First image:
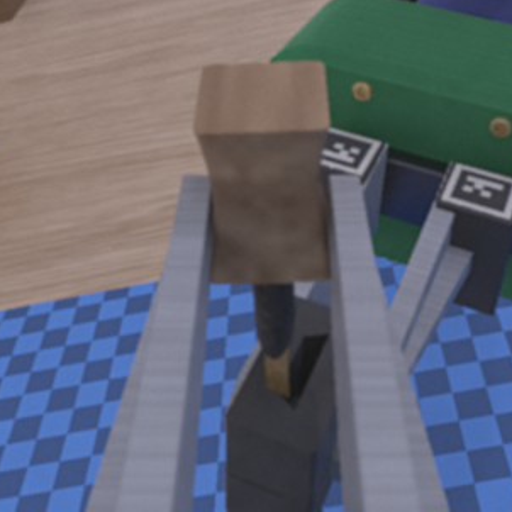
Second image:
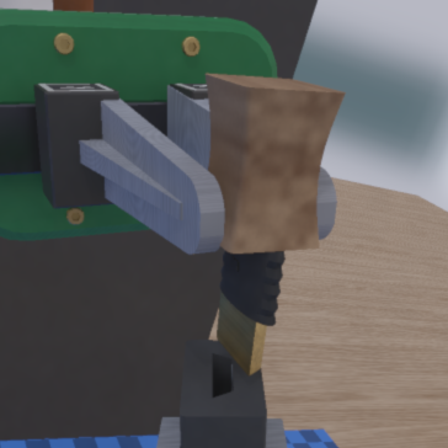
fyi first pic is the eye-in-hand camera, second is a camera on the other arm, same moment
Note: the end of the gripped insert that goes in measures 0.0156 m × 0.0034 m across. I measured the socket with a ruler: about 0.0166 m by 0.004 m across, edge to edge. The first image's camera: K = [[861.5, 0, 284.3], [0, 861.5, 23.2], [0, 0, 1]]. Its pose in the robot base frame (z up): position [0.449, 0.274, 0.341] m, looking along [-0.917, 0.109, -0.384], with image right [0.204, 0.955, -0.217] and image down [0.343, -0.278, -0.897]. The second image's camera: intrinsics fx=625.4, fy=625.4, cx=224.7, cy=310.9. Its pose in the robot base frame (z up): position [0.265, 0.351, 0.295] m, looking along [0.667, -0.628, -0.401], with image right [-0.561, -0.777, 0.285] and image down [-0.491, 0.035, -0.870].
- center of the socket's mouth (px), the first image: (301, 366)
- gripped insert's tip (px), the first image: (278, 359)
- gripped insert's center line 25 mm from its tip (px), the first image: (270, 239)
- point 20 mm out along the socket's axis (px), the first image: (308, 276)
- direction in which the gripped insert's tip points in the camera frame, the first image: [0.04, 0.89, 0.46]
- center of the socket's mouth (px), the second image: (222, 374)
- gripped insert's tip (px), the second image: (239, 355)
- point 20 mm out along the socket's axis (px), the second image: (223, 277)
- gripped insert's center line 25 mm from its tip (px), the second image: (254, 232)
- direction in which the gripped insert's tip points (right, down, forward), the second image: [-0.10, 0.90, 0.42]
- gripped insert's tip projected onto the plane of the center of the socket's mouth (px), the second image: (239, 367)
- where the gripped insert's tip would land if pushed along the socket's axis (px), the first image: (277, 370)
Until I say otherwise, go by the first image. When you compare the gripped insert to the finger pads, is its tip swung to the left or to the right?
right
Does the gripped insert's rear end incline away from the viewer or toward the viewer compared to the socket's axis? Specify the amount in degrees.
1° away
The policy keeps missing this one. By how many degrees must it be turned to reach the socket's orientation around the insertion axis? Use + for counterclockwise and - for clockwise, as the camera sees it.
-23°
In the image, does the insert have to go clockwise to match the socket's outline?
Yes.
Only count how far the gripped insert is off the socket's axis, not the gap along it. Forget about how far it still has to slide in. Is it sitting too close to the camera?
Yes
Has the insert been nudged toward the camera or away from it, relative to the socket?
Toward it
